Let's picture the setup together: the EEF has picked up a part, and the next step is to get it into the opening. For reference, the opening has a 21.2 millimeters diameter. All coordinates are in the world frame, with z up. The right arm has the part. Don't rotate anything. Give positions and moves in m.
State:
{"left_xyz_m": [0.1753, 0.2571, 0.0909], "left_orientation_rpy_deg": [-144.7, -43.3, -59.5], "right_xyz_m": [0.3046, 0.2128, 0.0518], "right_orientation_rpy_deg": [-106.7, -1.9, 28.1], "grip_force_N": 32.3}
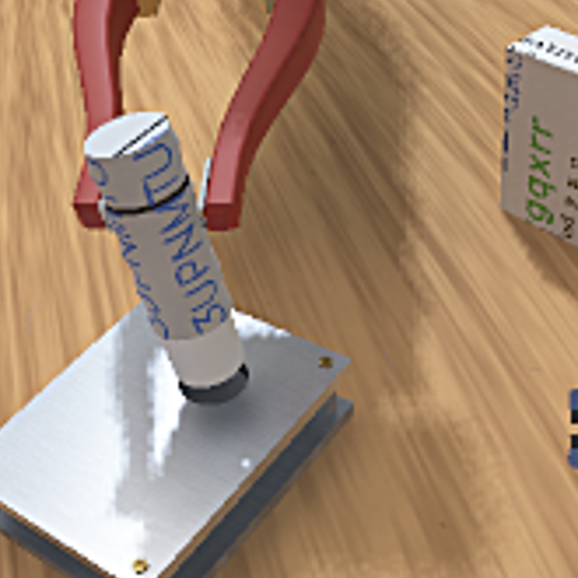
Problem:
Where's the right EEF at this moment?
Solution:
[0.3046, 0.2128, 0.0518]

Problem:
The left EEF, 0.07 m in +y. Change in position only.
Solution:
[0.0000, 0.0700, 0.0000]

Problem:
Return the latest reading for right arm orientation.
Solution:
[-106.7, -1.9, 28.1]
